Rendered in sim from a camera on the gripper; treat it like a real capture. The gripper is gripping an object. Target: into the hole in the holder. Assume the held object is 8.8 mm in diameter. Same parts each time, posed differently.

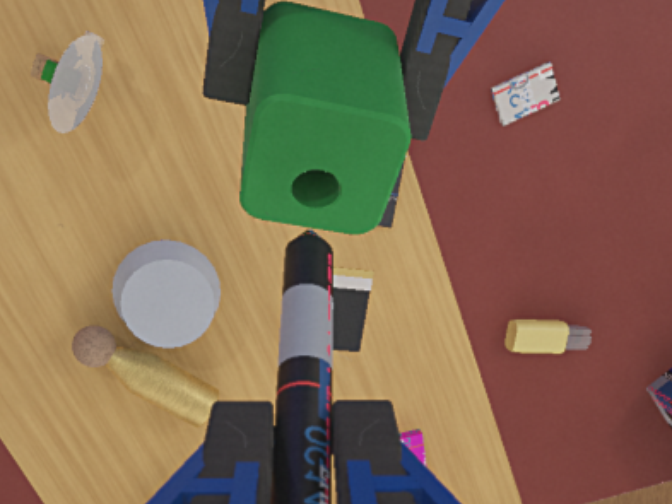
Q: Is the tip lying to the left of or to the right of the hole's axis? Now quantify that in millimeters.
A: left, 1.3 mm

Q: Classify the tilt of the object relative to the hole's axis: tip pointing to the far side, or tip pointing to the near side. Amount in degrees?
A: 0°

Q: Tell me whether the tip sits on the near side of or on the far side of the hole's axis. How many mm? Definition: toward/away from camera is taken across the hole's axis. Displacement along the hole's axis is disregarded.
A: far side, 2.7 mm
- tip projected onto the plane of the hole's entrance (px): (309, 201)
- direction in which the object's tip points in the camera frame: [-0.01, -0.80, 0.60]
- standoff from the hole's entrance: 8.7 mm

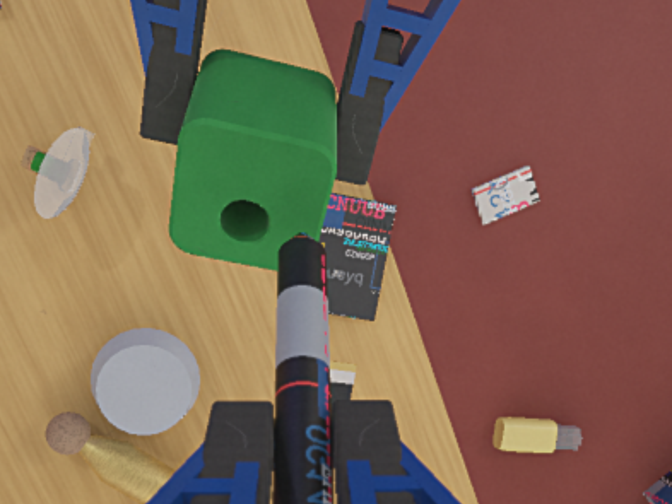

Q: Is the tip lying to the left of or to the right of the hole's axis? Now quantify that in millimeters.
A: right, 10.8 mm

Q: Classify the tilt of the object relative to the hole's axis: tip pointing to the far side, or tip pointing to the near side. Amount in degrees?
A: near side, 8°
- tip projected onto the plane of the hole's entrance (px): (302, 227)
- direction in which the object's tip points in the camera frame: [-0.04, -0.79, 0.61]
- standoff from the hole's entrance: 2.8 mm
